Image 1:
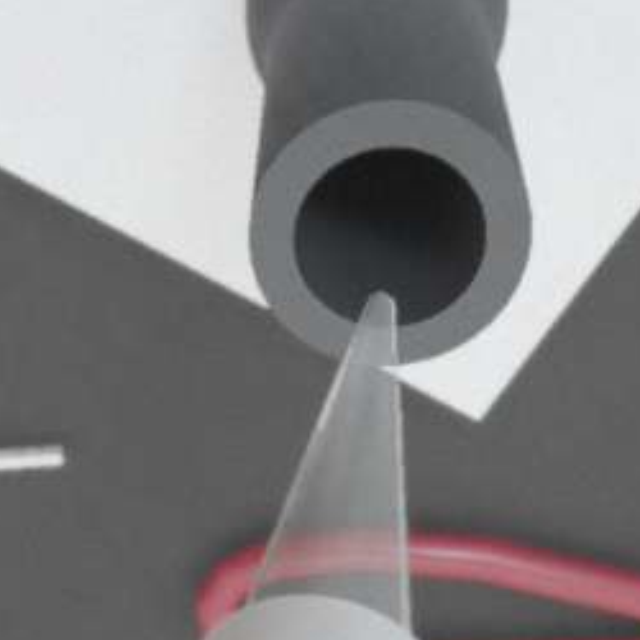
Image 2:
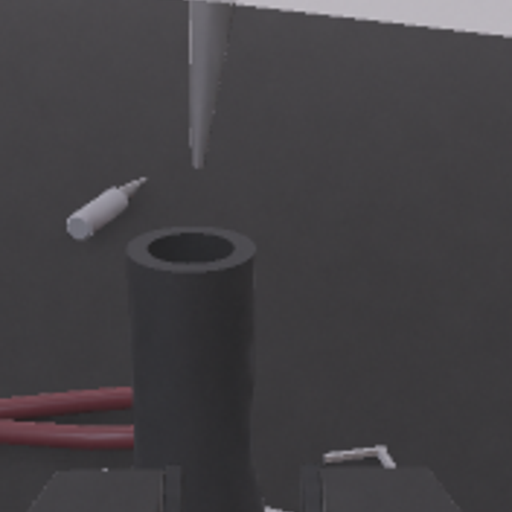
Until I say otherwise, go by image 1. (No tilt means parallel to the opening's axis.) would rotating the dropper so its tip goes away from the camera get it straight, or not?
yes
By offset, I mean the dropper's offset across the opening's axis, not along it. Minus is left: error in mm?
-0.9 mm
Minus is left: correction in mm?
0.9 mm
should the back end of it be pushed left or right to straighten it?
right
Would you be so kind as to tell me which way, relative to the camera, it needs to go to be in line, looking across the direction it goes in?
Away from the camera
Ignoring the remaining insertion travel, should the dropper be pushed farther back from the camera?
Yes.
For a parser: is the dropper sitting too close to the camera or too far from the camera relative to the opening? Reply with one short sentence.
It is too close to the camera.
